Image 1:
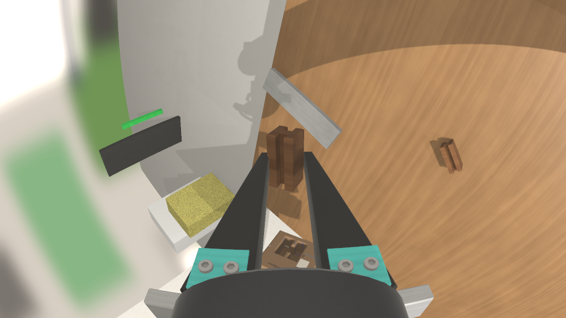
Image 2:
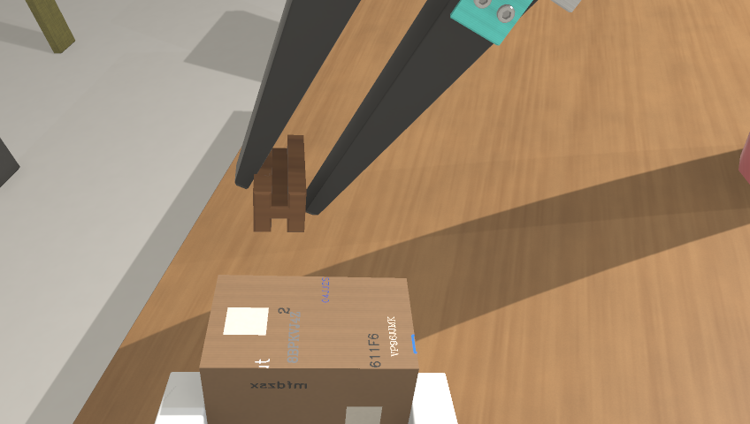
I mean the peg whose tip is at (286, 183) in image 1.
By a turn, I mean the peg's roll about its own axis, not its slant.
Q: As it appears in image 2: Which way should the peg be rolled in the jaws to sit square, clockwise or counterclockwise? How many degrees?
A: 25° clockwise
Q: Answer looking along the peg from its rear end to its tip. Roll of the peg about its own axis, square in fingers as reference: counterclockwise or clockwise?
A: clockwise
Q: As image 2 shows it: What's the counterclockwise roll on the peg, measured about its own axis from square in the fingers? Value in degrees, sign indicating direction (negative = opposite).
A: 25
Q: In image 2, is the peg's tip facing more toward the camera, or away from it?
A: toward
